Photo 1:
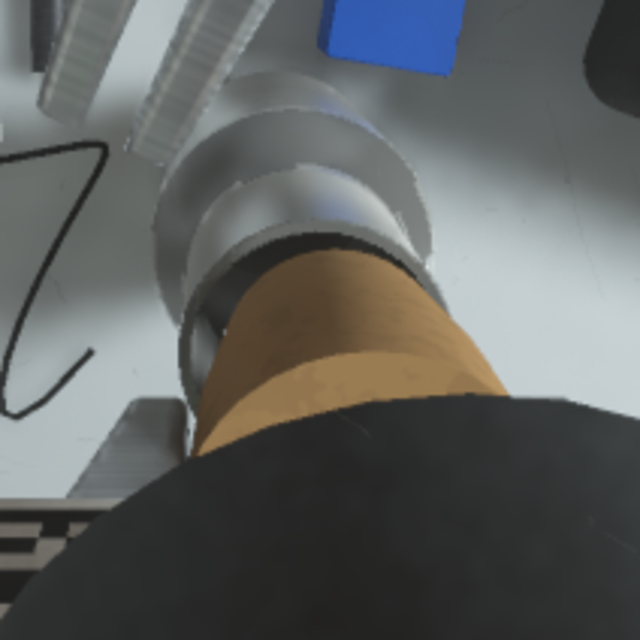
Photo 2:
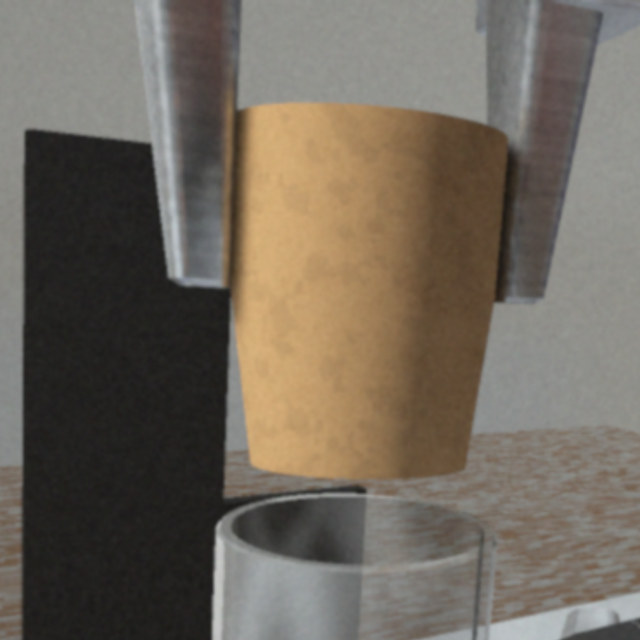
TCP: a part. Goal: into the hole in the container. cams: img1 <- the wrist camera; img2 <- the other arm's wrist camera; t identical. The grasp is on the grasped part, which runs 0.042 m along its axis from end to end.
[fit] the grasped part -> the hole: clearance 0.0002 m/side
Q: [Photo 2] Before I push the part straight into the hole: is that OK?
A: Not yet. Tilt the part's tail end 5.0° to the near side, pivoting on its leading end. Move the part 0.5 mm right and 3.2 mm to the far side. Then push it straight in.
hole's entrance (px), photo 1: (317, 355)
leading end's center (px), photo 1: (333, 354)
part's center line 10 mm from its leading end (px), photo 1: (340, 387)
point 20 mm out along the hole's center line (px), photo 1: (329, 407)
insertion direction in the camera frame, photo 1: [0.00, -0.15, 0.99]
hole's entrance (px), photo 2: (360, 527)
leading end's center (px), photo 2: (359, 464)
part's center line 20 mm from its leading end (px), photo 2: (364, 306)
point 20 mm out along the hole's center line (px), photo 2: (368, 377)
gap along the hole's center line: 9.2 mm
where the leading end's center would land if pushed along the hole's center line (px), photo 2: (355, 533)
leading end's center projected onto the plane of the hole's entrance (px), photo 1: (327, 333)
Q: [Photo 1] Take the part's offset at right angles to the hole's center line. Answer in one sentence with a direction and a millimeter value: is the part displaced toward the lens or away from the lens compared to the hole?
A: It is displaced 2.5 mm toward the lens.
